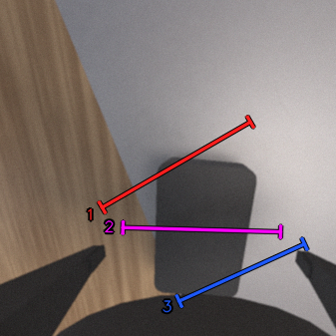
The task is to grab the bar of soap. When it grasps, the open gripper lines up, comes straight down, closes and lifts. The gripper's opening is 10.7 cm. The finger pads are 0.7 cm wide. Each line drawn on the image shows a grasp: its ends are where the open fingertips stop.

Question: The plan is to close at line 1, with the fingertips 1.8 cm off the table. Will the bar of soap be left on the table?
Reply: Yes
